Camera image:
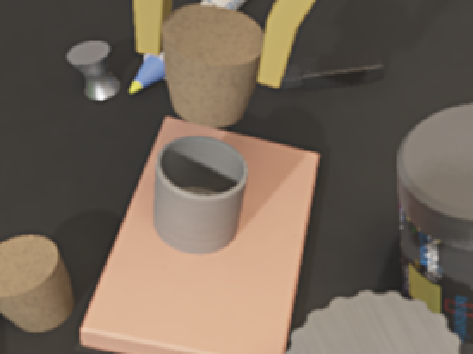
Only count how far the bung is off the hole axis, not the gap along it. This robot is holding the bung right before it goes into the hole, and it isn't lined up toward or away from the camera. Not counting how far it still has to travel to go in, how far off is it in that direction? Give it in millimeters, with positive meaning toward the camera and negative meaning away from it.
+2 mm

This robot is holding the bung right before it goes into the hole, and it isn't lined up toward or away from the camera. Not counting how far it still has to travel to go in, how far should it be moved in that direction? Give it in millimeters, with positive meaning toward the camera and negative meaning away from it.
-2 mm

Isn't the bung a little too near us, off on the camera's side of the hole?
Yes
